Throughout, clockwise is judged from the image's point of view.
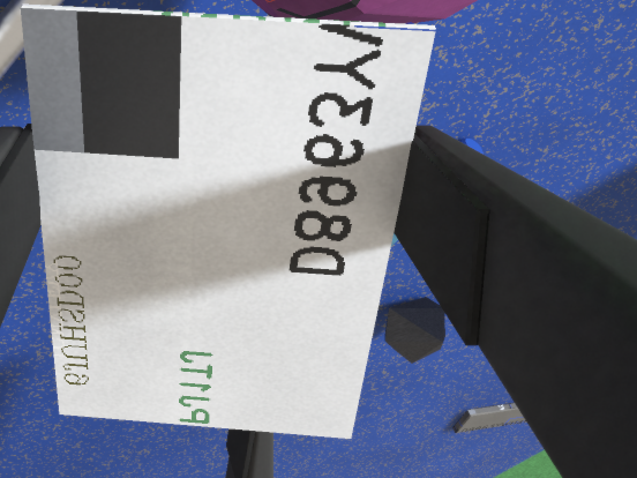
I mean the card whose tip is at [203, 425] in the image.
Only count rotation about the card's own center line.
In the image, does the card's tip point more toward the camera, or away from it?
Away
